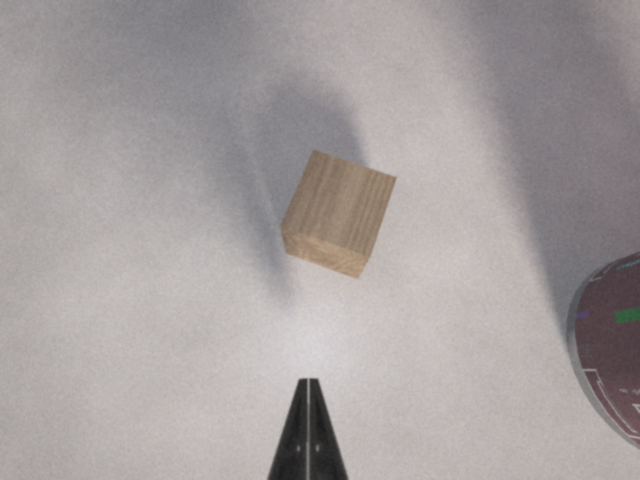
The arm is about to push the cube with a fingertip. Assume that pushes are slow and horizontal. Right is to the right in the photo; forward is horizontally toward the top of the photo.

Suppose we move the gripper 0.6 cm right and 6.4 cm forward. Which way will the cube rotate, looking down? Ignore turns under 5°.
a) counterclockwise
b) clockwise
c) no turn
b

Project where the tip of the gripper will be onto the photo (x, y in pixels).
(326, 193)

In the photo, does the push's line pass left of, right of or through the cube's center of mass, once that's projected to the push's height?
Left of it

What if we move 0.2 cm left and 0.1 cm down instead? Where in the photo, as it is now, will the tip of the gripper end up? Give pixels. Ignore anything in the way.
(301, 396)
